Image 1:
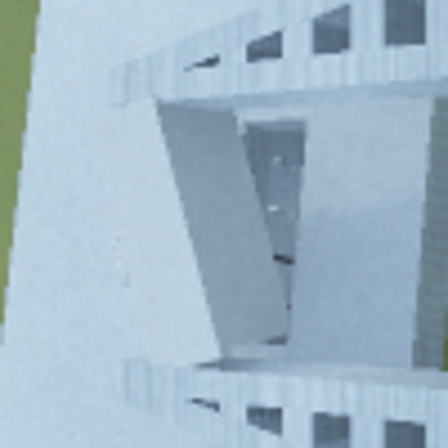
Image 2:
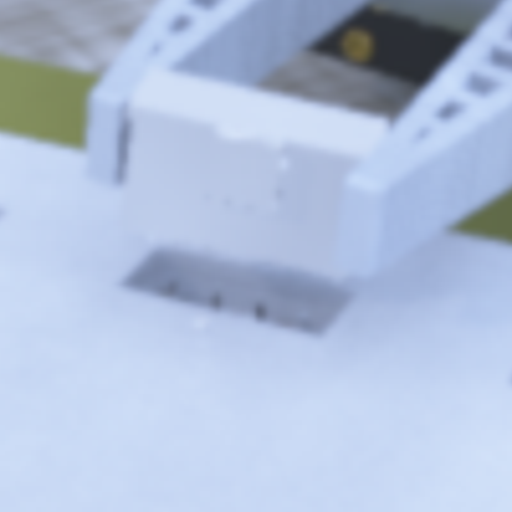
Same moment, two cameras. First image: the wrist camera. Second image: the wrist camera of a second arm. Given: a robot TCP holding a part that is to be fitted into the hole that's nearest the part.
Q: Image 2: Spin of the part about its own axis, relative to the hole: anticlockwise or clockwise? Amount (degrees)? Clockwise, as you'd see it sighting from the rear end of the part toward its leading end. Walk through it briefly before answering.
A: Across its leading end, its midline runs from [129, 210] to [352, 260]
Matched to the hole, that would run from [143, 194] to [341, 278]
So it's rolled about 17° anticlockwise
Final answer: anticlockwise, 17 degrees
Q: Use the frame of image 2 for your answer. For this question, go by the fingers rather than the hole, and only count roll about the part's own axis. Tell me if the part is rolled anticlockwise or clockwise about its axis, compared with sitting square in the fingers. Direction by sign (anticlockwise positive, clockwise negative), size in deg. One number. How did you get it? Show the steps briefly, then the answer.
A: Across its leading end, its midline runs from [129, 210] to [352, 260]
Square in the fingers, that would run from [142, 195] to [342, 277]
So it's rolled about 15° anticlockwise
Final answer: 15
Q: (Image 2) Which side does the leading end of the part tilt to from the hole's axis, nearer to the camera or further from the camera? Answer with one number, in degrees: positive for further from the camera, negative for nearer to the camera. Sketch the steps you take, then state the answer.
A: If it were straight, the part would be seen about 58° from end-on
It's seen about 54° from end-on
Its rear end leans 58 - 54 = 4° nearer to the camera, so its leading end points further from the camera
Final answer: 4
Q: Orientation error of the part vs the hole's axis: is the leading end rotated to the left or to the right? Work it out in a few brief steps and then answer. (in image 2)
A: Leading end at [240, 235]
10 mm back along its center line: [252, 164]
If it were straight, that would be at [235, 161]
The difference has a component of 16.9 px to the right
At about 8.8 px/mm, that's 16.9 / 8.8 = 1.9 mm
Its rear end leans asin(1.9 / 10) = 11° that way, so its leading end points to the left
Final answer: left
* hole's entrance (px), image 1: [265, 230]
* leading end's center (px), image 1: [234, 228]
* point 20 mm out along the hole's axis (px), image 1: [169, 203]
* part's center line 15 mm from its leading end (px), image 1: [162, 235]
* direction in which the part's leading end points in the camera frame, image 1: [0.58, -0.06, 0.81]
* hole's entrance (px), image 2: [236, 289]
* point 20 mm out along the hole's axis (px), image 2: [225, 141]
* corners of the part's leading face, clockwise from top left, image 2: [140, 191], [358, 240], [345, 282], [117, 230]
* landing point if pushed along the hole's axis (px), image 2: [244, 288]
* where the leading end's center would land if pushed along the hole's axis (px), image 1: [267, 237]
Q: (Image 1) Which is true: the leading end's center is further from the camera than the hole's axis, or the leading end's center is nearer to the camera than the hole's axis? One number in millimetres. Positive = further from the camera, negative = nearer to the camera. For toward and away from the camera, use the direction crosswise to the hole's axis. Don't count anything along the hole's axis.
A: -0.6
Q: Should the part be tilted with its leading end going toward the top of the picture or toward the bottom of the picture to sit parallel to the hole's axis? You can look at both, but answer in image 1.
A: down
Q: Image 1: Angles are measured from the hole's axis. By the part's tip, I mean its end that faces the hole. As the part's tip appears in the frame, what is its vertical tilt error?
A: Tip tilted up
